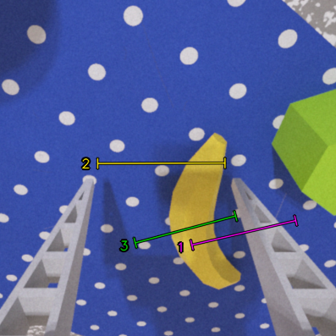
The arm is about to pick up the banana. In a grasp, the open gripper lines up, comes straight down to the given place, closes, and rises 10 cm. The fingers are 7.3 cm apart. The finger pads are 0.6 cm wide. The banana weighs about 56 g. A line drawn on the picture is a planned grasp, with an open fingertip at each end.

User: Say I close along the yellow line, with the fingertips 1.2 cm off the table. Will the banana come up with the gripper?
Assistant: No
